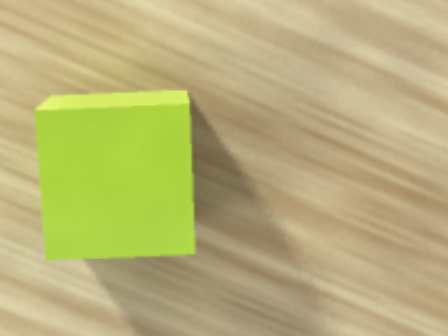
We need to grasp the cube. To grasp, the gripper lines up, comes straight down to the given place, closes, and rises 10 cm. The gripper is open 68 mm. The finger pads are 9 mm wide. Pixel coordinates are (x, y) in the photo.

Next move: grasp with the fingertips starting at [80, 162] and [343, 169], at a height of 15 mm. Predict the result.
A finger hits the cube on the way in.
